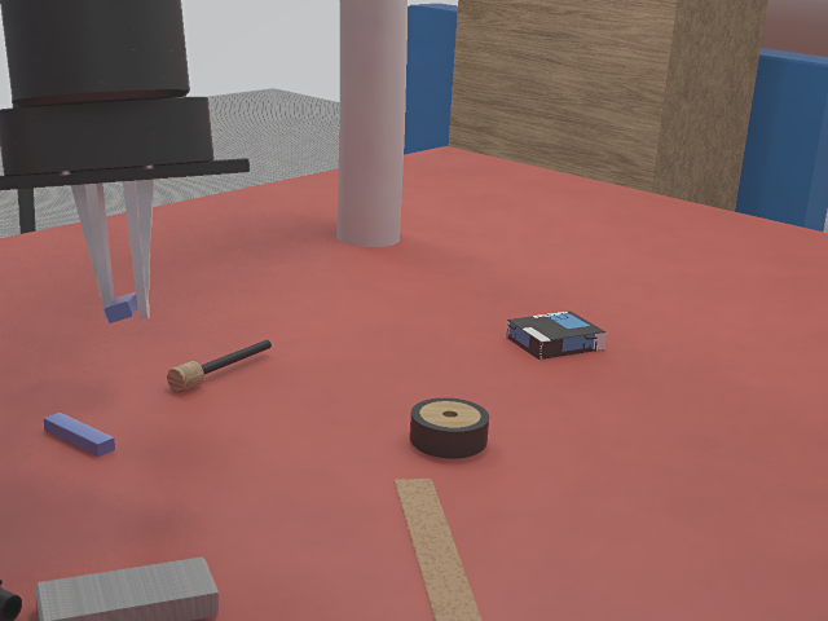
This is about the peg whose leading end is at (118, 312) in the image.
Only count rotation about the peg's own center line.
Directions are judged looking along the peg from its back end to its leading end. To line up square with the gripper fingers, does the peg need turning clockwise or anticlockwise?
Anticlockwise
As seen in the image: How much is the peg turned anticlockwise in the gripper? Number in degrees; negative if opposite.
13
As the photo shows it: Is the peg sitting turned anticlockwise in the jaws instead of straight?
Yes
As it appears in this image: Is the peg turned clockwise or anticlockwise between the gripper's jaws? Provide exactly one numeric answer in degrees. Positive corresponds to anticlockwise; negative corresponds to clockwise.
13
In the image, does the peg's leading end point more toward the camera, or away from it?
Toward
